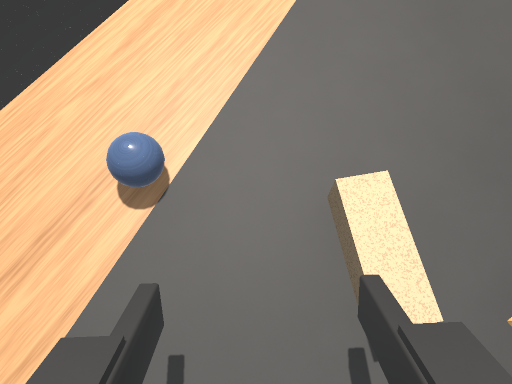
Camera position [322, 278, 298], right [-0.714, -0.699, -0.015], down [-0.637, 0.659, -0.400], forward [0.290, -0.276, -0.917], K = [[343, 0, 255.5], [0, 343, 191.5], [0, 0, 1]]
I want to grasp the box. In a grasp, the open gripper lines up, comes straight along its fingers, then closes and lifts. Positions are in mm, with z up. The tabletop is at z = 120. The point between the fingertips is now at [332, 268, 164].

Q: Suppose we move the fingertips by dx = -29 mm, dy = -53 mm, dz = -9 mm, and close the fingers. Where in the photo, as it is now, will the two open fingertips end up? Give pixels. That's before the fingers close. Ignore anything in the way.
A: [310, 262] and [486, 255]

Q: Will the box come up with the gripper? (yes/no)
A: no
